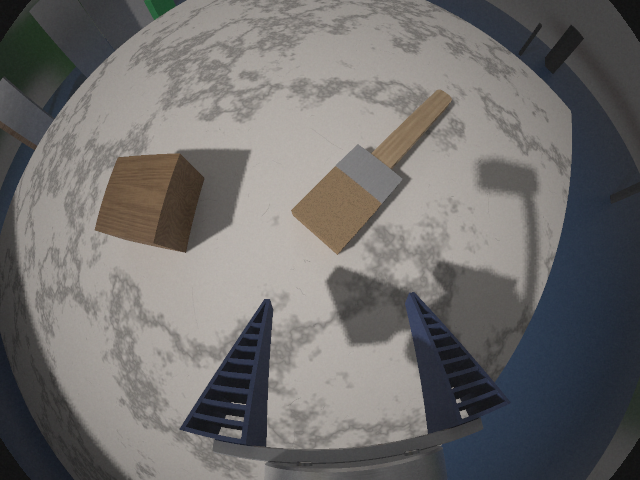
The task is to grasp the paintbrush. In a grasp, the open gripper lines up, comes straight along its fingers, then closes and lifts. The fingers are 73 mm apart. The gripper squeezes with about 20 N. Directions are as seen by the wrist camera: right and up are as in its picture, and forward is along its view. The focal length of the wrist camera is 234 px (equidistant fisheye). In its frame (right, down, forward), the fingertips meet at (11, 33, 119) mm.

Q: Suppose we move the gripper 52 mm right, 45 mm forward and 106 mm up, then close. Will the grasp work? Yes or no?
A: No

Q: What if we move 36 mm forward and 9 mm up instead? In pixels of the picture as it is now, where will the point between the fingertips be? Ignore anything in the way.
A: (336, 275)
